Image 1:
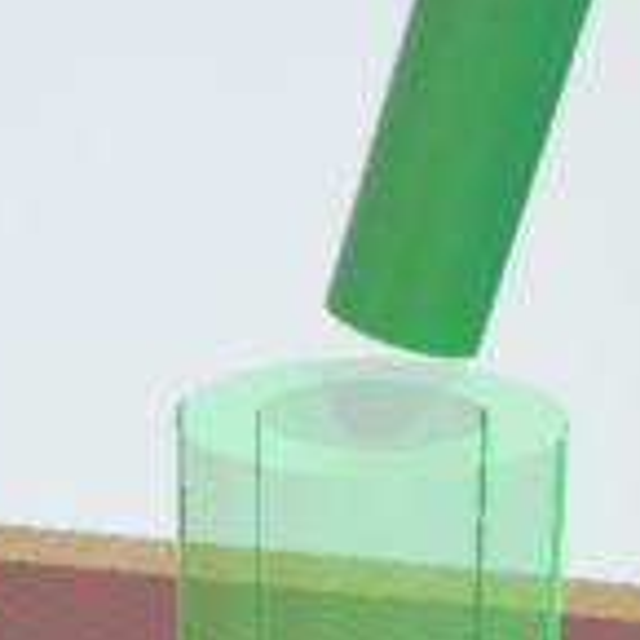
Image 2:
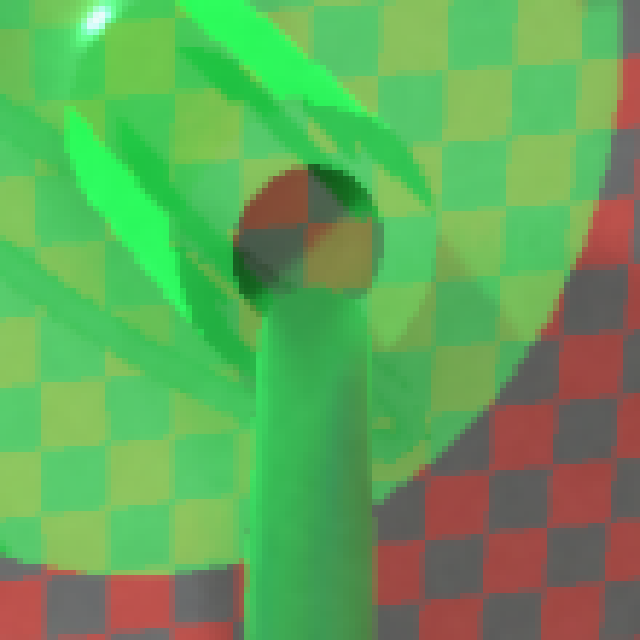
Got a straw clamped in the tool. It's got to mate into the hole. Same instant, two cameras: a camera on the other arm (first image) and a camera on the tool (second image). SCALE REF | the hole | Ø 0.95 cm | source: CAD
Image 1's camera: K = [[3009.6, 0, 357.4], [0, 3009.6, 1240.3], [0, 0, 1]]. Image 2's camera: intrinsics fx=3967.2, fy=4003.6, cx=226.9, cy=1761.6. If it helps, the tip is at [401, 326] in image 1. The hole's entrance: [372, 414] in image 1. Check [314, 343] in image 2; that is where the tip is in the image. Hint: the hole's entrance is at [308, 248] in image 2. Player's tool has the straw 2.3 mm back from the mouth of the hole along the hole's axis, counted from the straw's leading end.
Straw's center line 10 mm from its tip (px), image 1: [475, 87]
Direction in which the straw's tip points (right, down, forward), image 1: [-0.29, 0.81, 0.52]
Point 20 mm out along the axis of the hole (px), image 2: [401, 346]
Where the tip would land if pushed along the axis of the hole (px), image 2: [304, 332]
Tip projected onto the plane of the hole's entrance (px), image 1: [400, 381]
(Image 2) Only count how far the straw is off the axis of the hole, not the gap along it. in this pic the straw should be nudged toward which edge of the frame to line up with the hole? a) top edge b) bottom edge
a
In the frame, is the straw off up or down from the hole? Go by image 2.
down
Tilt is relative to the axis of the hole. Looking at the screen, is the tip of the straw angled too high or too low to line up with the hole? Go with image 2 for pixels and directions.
Too high
